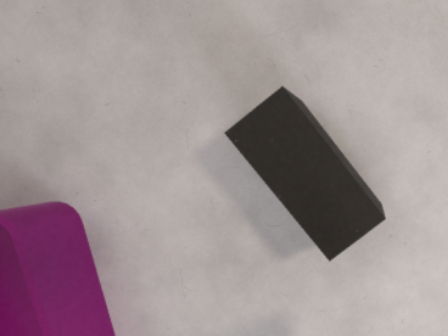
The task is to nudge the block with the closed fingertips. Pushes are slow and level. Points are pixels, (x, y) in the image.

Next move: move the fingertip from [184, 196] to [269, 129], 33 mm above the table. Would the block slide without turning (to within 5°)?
No

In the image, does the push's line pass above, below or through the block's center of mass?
Above it

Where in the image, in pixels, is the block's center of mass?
[314, 173]

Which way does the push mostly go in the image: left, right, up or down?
right
